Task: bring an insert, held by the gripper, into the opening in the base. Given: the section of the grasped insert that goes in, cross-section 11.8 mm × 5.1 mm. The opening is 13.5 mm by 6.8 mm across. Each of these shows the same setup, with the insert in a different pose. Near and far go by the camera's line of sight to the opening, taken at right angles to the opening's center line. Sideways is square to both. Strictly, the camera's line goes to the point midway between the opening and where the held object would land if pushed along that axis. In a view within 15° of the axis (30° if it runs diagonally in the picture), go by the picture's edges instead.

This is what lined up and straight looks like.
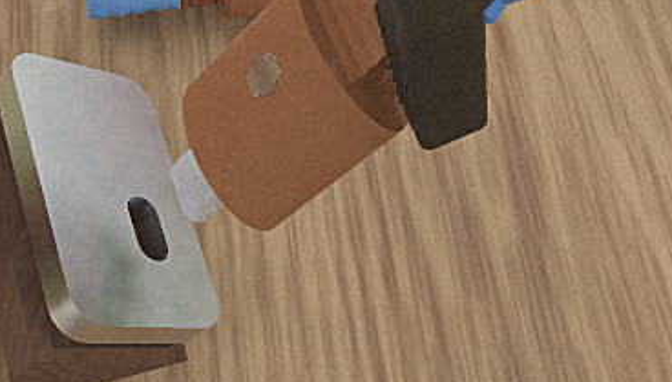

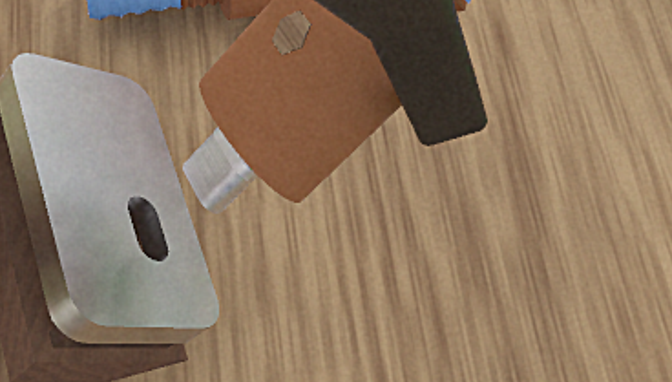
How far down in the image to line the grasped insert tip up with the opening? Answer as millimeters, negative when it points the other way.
-1.0
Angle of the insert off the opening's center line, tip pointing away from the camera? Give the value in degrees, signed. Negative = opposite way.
-15
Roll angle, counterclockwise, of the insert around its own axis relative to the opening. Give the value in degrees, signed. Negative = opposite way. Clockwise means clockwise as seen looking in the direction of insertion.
-5
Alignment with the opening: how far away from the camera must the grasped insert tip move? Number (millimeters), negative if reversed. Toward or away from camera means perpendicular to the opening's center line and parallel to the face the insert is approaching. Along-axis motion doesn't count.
1.5
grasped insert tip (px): [200, 189]
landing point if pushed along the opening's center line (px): [147, 235]
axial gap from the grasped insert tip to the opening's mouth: 15.4 mm

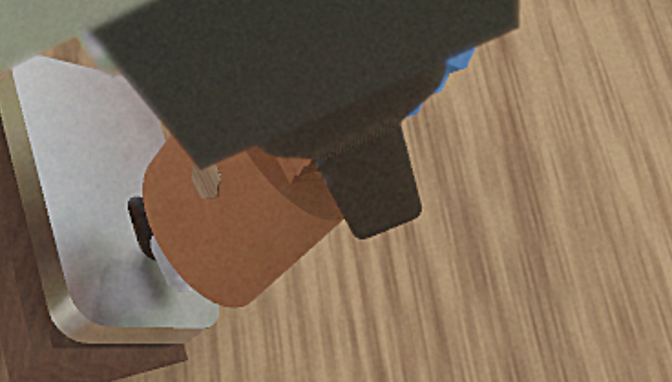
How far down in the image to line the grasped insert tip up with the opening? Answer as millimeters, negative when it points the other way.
-7.3
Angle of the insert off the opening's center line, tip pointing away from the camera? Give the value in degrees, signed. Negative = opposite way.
10
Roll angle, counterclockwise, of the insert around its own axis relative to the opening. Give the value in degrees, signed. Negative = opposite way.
10
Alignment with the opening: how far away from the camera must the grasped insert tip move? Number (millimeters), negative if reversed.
4.9
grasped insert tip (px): [170, 263]
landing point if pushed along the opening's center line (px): [161, 271]
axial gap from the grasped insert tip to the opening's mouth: 2.8 mm
